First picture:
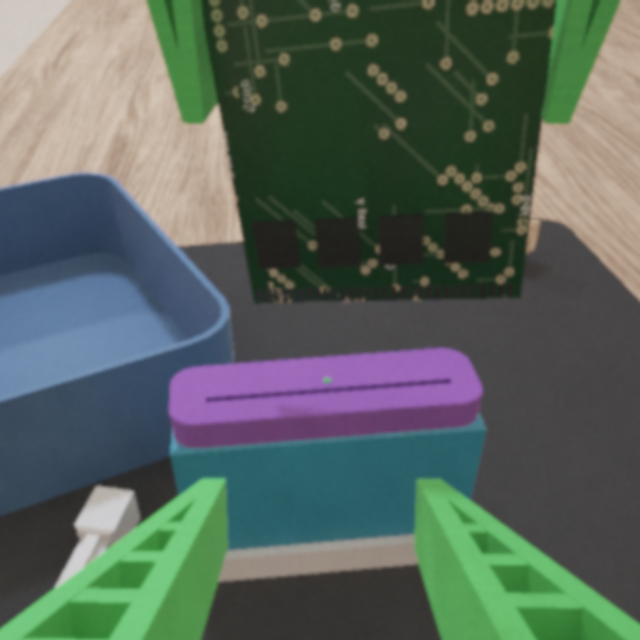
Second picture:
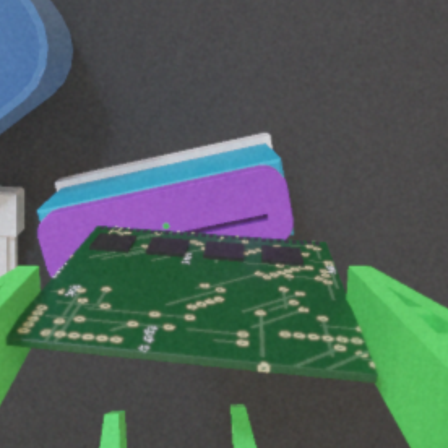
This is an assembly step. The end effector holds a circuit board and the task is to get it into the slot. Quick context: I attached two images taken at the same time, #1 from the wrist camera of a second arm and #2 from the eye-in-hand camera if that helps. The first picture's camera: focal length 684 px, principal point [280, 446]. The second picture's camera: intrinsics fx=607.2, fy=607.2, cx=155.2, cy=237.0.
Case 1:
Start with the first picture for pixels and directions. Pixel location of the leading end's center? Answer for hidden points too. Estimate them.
[382, 299]

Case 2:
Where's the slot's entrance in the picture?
[329, 390]

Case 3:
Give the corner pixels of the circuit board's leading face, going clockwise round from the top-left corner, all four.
[259, 300], [515, 294], [515, 298], [258, 304]

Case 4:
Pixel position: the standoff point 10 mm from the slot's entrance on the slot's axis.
[329, 357]

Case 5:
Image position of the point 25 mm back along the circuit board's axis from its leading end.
[378, 197]

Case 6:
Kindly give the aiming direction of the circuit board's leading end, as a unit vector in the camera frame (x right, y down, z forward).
[0.13, 0.72, 0.68]

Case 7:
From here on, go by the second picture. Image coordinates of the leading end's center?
[208, 236]

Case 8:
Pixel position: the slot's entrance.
[168, 237]

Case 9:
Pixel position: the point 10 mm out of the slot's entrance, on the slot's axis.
[167, 246]

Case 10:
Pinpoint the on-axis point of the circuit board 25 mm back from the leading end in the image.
[201, 267]

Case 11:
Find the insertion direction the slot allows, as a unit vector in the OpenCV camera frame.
[0.05, -0.27, 0.96]

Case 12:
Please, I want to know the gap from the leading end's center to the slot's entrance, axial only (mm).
22.7 mm

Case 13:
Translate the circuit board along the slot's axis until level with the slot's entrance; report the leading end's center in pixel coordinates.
[206, 216]

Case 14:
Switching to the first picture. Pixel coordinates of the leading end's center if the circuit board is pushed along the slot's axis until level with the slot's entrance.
[376, 376]

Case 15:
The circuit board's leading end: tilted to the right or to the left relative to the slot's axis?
right

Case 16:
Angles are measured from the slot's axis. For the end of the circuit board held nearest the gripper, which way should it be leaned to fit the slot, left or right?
right

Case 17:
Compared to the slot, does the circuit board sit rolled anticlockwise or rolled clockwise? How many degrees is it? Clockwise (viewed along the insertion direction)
clockwise, 15°

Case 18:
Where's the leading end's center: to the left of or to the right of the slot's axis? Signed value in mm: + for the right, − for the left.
11.8

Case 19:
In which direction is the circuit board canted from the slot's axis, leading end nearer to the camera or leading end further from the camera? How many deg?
further, 1°

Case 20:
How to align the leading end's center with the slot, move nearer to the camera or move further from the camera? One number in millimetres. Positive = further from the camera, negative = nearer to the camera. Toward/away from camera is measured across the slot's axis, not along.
-6.6

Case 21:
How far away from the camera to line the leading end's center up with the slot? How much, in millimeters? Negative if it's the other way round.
-6.6

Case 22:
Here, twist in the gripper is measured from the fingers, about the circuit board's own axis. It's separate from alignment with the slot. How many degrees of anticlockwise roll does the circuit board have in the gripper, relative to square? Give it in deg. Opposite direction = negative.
-3
